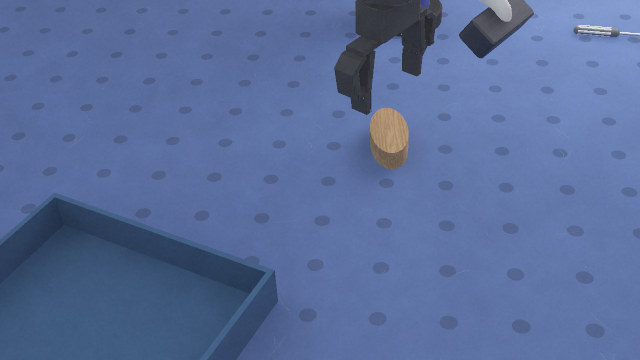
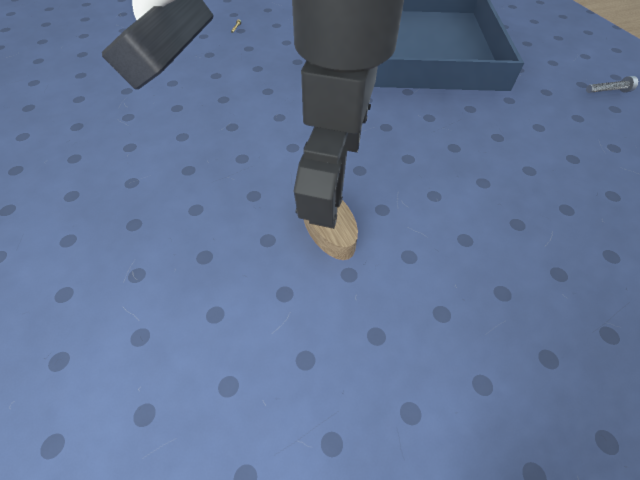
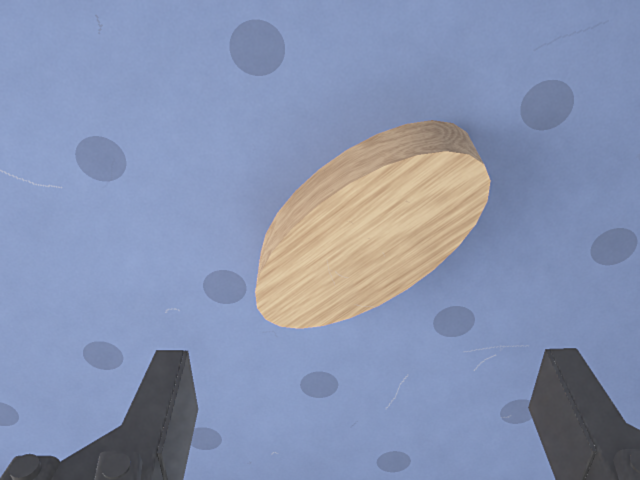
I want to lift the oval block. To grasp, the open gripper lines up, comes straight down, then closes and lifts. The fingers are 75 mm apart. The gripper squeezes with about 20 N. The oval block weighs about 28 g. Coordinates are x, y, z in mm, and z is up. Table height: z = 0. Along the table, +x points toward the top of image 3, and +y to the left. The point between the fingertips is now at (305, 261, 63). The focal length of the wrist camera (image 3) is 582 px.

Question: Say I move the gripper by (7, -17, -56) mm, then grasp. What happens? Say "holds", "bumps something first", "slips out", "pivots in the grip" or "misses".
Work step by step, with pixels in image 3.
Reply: Open fingertips: (283, 220) and (539, 219)
Their height above the table: 7 mm
Way in: a finger hits the oval block at (279, 270).
Answer: bumps something first

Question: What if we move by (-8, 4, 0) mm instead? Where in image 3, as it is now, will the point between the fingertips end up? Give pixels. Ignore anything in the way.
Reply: (347, 405)
